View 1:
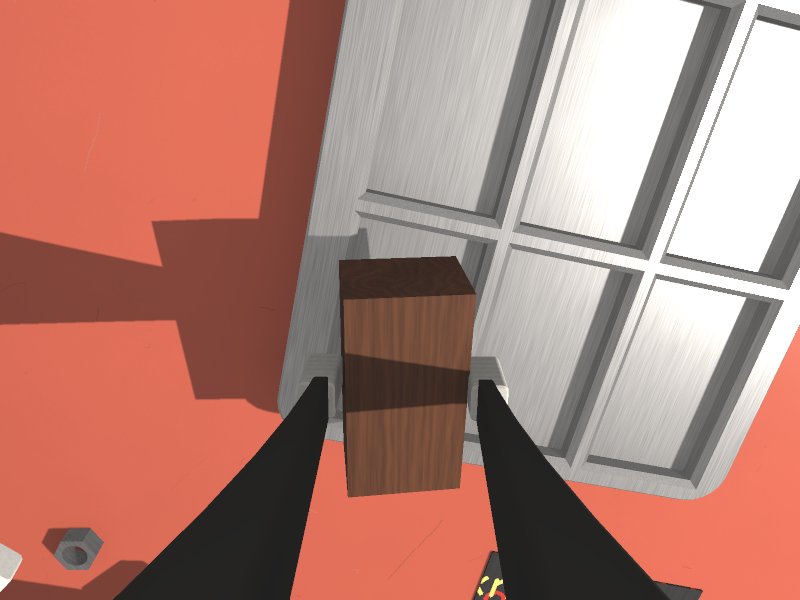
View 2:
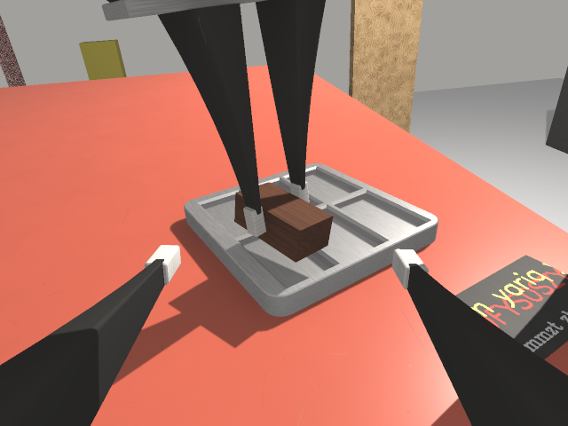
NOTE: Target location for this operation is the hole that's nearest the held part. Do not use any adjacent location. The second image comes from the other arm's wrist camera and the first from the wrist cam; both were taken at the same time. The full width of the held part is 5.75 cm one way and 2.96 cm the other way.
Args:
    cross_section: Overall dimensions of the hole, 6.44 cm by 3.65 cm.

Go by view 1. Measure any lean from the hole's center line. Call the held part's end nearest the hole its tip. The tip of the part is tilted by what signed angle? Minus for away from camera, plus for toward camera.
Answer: +6.7°
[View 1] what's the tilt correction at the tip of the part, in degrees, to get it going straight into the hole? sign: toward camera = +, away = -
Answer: -6.7°
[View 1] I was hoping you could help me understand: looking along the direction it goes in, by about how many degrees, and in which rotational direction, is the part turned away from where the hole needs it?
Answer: 11.7° counterclockwise
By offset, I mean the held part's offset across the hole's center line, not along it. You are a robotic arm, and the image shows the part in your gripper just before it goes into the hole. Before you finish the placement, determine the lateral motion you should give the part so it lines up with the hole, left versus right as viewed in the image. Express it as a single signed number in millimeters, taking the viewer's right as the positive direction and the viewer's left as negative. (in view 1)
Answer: +1.6 mm
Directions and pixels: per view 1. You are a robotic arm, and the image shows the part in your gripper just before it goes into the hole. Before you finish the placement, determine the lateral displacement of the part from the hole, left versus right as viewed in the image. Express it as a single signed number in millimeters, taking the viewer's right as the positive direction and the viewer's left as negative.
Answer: -1.6 mm
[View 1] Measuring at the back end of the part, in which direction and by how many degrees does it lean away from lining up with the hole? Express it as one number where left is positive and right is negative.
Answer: -5.6°
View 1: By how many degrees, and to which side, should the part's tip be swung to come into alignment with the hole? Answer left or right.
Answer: 5.6 degrees, right
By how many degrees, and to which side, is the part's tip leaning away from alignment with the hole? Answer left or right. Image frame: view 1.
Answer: 5.6 degrees, left
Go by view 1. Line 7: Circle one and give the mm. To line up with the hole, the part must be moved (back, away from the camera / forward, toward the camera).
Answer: Back, away from the camera, 0.8 mm
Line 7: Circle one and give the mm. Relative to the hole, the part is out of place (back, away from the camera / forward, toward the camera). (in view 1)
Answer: Forward, toward the camera, 0.8 mm
